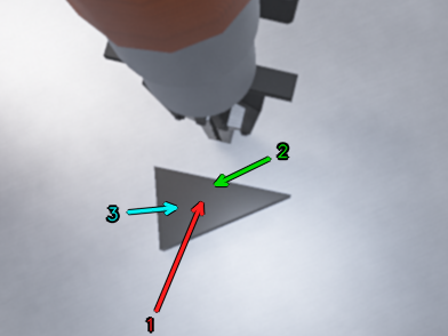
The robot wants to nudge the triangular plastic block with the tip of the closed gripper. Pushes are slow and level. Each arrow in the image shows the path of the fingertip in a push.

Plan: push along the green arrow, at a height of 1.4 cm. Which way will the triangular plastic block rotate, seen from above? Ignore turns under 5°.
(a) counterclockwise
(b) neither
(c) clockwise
b
